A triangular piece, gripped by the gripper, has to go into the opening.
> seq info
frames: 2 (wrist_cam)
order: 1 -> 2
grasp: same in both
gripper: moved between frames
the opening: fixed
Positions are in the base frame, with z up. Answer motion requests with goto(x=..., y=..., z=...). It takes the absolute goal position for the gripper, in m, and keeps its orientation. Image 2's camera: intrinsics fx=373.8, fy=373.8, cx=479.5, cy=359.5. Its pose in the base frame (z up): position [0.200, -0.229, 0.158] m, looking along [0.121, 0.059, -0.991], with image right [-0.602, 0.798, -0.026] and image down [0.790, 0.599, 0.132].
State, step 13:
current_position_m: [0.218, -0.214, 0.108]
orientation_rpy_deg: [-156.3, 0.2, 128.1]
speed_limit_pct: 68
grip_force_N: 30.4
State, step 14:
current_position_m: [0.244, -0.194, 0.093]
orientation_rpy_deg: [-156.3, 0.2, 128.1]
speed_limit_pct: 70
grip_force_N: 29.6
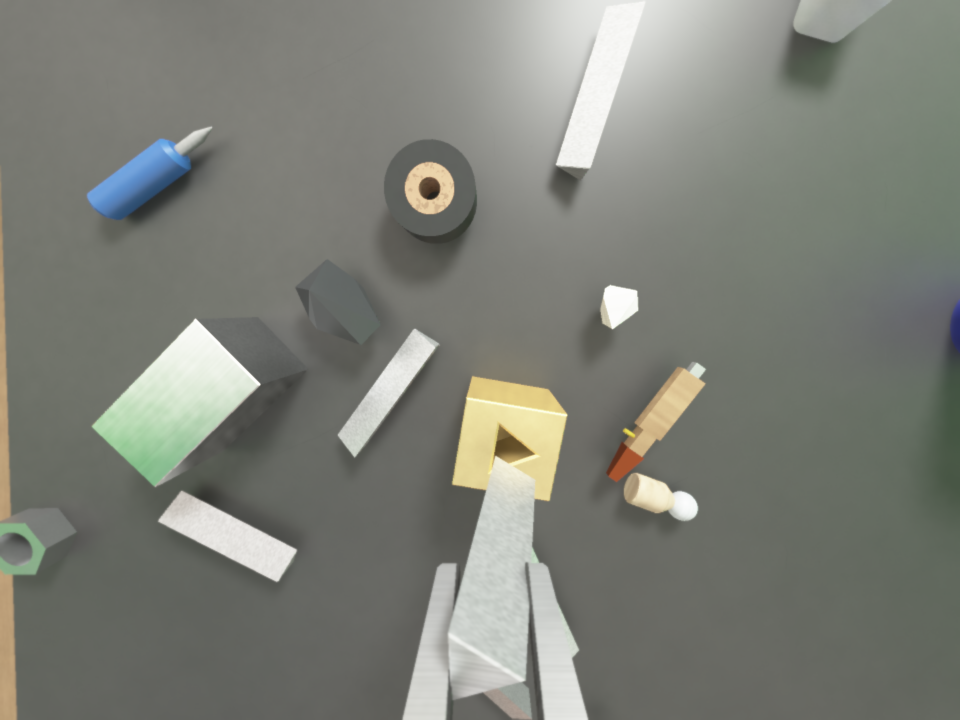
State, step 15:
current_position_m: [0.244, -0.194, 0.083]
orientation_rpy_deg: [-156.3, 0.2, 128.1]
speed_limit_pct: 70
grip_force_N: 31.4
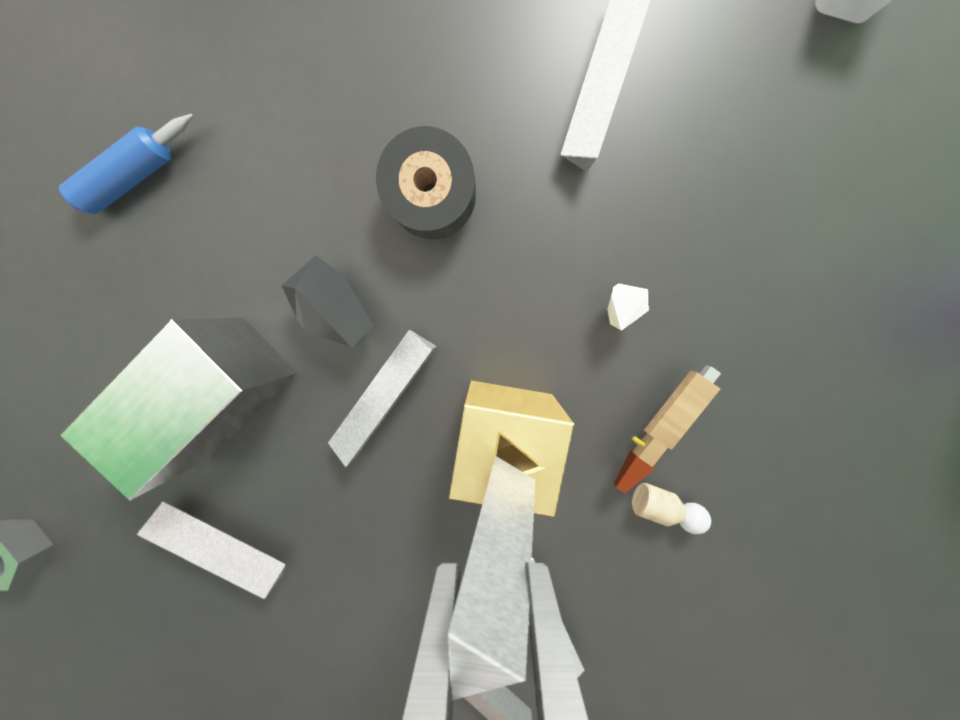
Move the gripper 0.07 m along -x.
goto(x=0.174, y=-0.194, z=0.083)
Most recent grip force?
31.4 N
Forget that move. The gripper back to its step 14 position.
goto(x=0.244, y=-0.194, z=0.093)
